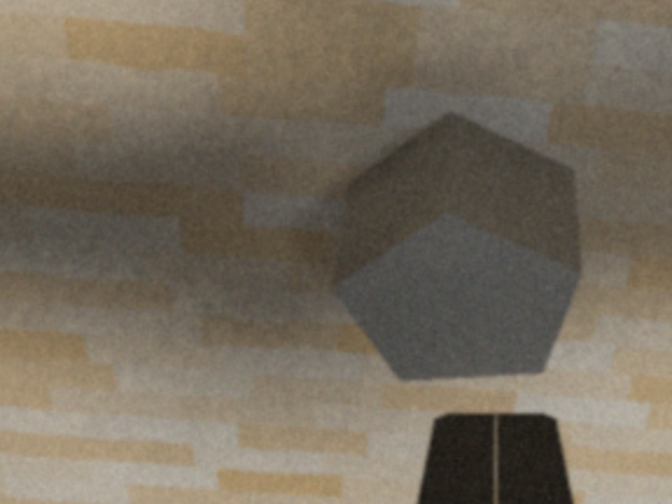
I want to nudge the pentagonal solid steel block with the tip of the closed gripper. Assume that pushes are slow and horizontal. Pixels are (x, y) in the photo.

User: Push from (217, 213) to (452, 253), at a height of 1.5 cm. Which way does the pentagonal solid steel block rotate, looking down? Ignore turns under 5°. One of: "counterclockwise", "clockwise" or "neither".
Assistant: neither
